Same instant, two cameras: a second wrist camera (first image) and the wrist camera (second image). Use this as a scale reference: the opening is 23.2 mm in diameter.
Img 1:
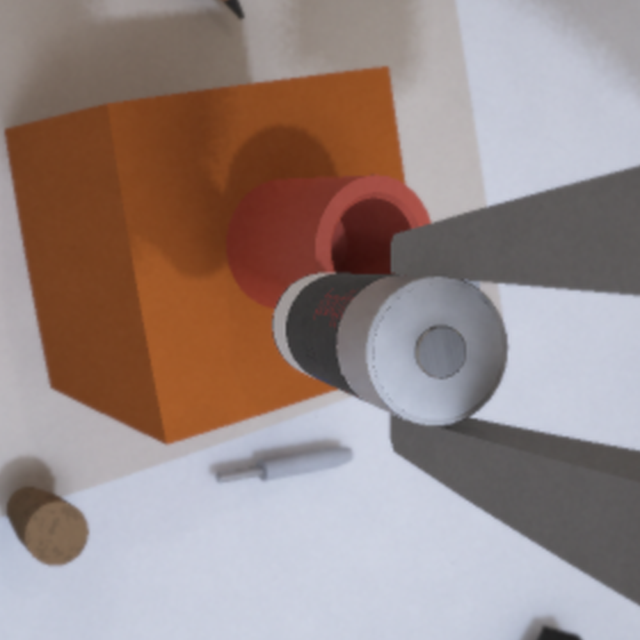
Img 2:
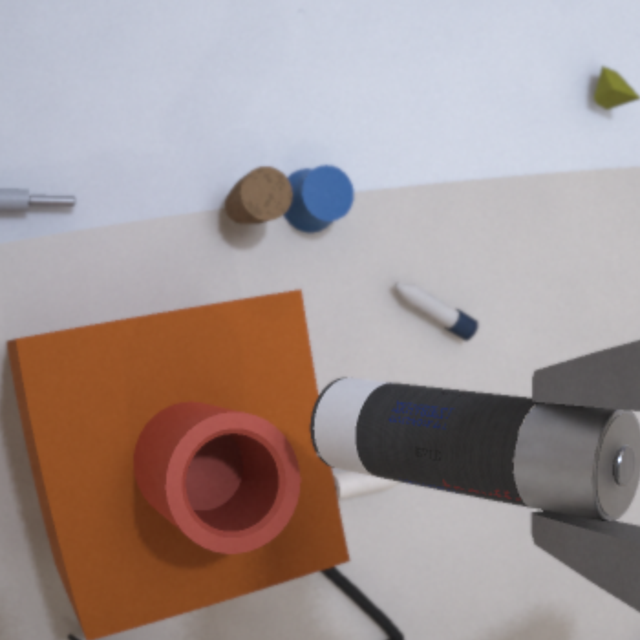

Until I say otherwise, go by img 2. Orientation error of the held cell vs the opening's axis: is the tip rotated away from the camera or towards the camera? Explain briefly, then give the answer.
If it were straight, the held cell would be seen about 25° from end-on
It's seen about 46° from end-on
Its rear end leans 46 - 25 = 21° away from the camera, so its tip points towards the camera
=> towards
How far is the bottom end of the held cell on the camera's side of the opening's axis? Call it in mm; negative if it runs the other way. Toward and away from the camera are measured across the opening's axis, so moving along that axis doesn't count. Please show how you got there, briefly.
Img 2: tip at (342, 422), opening at (234, 483)
Img 1: tip at (322, 324), opening at (377, 249)
Let g be the gap along the axis, d the offset away from img 2's camera, and s the offset downward in img 2
s ≈ -21.0 mm
In img 2 it looks 16.2 mm out along the axis: 0.33 g + 0.93 d + 0.15 s = 16.2
In img 1 it looks -10.2 mm out along the axis: 0.59 g - 0.78 d + 0.21 s = -10.2
Solving: g = 12.0 mm, d = 16.5 mm
=> -16.5
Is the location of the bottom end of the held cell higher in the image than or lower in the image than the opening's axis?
higher
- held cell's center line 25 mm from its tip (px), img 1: (354, 332)
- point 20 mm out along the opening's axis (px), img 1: (434, 253)
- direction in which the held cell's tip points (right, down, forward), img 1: [-0.27, 0.06, 0.96]
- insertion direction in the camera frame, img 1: [-0.58, 0.00, 0.81]
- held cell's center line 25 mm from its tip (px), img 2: (426, 436)
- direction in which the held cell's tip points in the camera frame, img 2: [-0.84, -0.06, 0.55]
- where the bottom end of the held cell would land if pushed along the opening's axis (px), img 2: (321, 418)
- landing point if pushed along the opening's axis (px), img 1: (291, 319)
